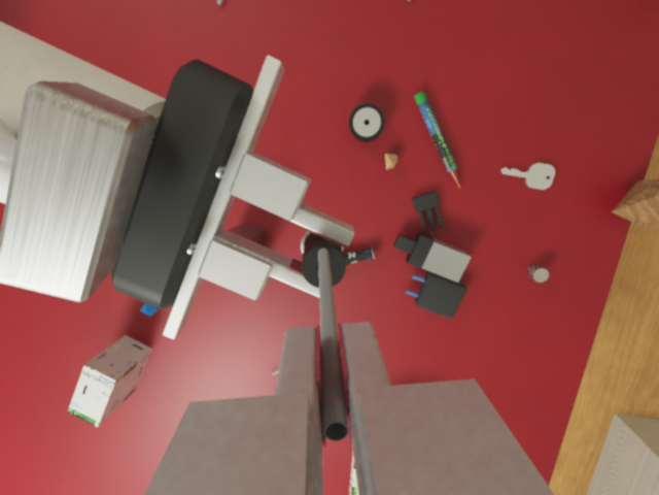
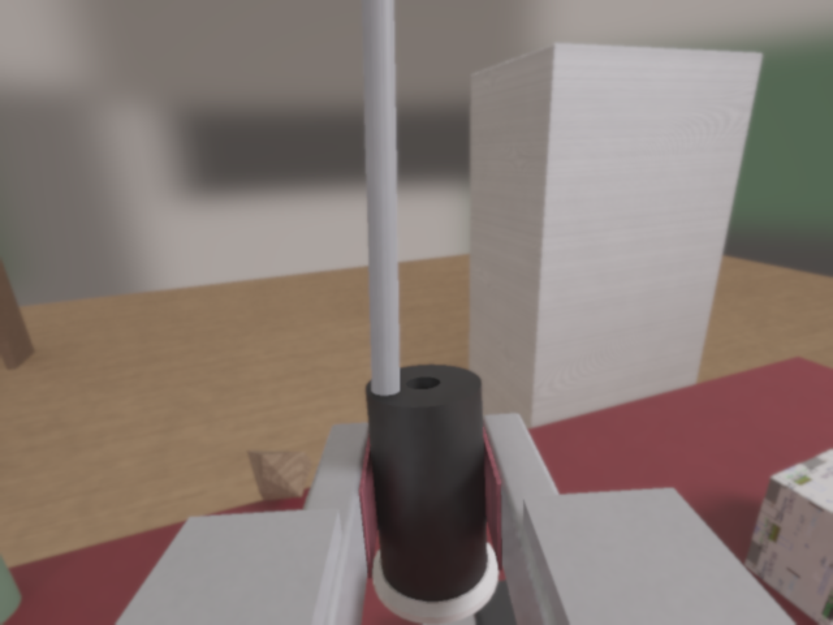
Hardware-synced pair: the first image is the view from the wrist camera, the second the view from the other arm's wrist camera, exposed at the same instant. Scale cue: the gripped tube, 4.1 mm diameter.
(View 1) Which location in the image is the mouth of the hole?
[323, 267]

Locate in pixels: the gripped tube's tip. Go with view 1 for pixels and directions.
[323, 253]

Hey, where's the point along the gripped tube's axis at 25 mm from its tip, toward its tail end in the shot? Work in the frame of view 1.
[325, 279]

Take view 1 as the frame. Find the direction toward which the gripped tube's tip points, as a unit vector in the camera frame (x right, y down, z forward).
[-0.04, -0.33, 0.94]

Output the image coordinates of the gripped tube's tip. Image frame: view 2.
[385, 390]

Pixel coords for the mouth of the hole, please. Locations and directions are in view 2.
[423, 383]

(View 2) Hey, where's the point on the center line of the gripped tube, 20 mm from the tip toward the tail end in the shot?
[382, 253]

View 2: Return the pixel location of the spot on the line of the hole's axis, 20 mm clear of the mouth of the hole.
[415, 252]

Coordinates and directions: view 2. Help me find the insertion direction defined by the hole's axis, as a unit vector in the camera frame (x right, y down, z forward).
[0.06, 0.98, 0.20]

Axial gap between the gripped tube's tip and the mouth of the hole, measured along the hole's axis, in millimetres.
0.3 mm

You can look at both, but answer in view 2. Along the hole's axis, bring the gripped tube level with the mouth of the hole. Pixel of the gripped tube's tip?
[385, 391]

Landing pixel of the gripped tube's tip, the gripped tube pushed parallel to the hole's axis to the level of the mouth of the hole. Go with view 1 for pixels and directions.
[323, 252]

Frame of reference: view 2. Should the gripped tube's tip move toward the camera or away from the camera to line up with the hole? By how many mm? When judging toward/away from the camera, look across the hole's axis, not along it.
2.4 mm away

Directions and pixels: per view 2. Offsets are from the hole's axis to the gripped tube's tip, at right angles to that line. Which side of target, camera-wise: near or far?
Near.

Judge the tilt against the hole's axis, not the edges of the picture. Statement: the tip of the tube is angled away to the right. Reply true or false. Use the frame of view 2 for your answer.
false

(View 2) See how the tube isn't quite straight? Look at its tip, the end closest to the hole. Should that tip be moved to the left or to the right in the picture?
Right

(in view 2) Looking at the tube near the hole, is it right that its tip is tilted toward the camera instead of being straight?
Yes

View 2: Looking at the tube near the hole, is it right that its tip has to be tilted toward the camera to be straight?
No
